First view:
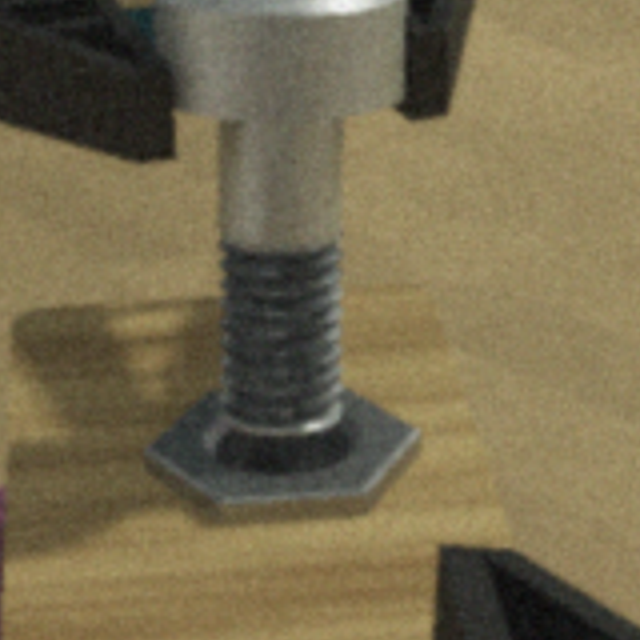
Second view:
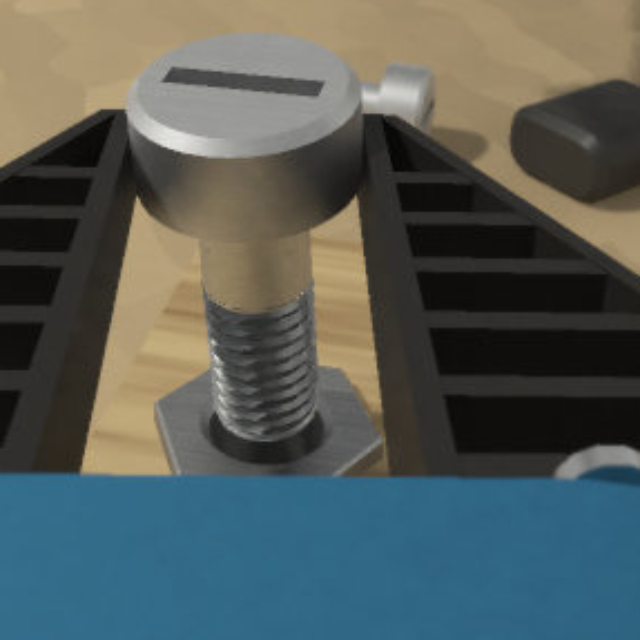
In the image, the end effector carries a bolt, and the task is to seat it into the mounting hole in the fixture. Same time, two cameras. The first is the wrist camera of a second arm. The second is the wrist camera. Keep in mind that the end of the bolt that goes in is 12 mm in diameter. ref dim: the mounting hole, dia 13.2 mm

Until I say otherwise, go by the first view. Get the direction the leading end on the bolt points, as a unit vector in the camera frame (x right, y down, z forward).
[0.01, 0.94, 0.34]

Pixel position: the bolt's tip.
[281, 417]

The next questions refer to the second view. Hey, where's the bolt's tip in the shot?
[267, 404]

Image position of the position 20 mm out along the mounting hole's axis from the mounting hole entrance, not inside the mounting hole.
[270, 267]

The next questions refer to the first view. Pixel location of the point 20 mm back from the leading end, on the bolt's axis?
[280, 216]

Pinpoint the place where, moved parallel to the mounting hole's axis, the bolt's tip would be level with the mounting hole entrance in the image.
[281, 436]

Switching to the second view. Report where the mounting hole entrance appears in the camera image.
[266, 418]

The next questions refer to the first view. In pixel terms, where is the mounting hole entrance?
[282, 437]

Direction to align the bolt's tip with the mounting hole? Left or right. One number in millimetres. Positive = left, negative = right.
0

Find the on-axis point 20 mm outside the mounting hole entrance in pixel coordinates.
[275, 247]

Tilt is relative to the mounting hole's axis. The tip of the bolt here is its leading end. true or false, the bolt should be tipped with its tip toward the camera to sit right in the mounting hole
false

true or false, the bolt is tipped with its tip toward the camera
true

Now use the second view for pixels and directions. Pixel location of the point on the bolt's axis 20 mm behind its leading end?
[256, 264]

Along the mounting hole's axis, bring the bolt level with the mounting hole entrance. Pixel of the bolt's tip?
[266, 419]

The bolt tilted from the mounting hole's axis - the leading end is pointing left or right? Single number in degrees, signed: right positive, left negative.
4.1

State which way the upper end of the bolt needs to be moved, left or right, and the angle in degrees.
Right, 4.1 degrees
